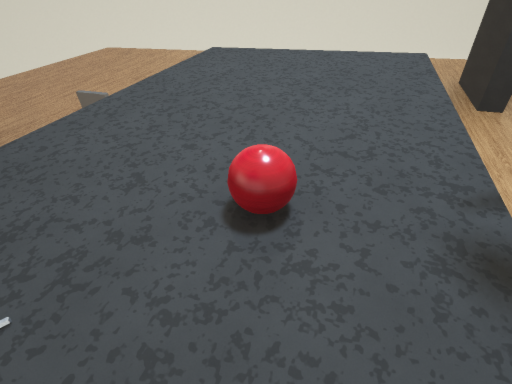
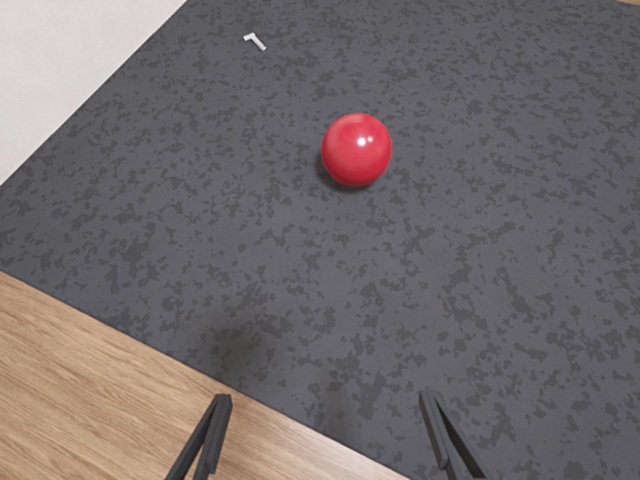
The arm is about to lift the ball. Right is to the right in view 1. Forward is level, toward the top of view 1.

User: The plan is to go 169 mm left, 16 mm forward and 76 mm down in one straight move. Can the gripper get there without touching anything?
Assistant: Yes.
